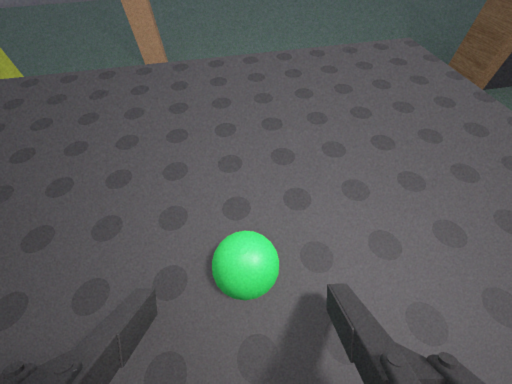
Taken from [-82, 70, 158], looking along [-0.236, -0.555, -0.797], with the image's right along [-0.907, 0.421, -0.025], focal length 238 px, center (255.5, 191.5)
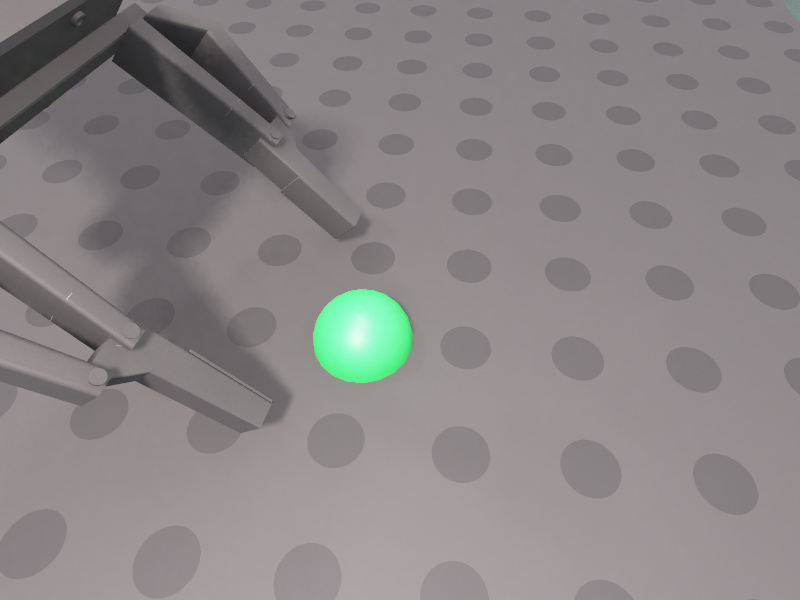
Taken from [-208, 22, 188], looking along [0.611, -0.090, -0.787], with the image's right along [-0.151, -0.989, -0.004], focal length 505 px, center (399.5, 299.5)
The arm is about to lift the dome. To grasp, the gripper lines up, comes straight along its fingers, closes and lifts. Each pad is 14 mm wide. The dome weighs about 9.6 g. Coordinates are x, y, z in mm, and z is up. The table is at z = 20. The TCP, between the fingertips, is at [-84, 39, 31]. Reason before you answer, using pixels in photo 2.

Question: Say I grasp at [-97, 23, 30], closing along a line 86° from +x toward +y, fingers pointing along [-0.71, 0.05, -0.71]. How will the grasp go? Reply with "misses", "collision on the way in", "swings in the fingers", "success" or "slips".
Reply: Open fingertips: [242, 338] and [465, 323]
Their height above the table: 10 mm
Way in: clear.
The fingers overlap it by 15 mm from their tips.
Width at the pads: 37 mm
Once gripped, the pads press on it about 15° from head-on.
Weight: about 9.6 g
Center of mass: [361, 328]
The pads can hold that.
Answer: success
